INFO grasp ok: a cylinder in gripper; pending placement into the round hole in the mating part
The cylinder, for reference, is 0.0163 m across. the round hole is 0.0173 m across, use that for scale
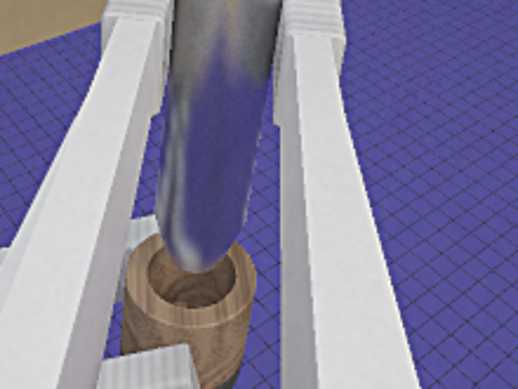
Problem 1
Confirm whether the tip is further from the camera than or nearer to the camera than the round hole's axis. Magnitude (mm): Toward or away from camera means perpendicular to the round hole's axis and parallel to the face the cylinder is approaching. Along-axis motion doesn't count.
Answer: Nearer, 5 mm
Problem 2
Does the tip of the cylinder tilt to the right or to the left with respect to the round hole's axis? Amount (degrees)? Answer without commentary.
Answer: 0 degrees
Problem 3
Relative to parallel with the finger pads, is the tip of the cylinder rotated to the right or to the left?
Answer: Left
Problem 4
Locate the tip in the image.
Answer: [195, 251]
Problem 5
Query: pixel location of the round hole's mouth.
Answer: [191, 272]
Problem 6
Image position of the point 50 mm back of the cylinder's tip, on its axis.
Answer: [227, 14]
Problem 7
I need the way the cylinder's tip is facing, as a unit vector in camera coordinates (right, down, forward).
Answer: [-0.15, 0.86, 0.48]
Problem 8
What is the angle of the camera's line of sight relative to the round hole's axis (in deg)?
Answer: 43 degrees
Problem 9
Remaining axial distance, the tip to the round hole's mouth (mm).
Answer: 10 mm
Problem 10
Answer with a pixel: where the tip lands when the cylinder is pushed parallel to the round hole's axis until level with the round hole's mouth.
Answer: [190, 291]
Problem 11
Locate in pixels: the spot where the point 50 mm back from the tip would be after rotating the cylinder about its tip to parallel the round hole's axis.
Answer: [225, 14]
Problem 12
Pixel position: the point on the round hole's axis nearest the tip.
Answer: [196, 232]
